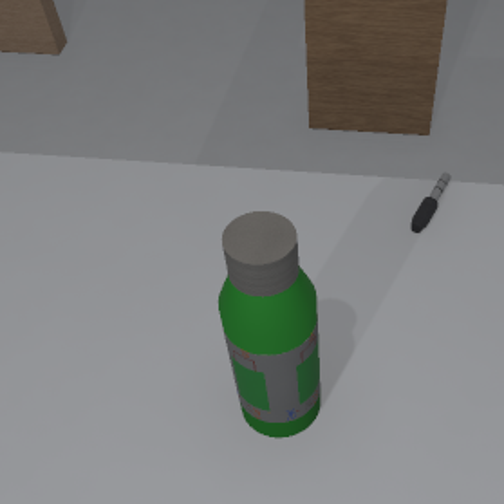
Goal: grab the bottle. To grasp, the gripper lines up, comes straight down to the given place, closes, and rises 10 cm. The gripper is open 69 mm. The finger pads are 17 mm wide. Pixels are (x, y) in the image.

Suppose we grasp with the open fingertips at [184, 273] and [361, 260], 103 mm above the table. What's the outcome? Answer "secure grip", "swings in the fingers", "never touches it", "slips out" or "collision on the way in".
secure grip
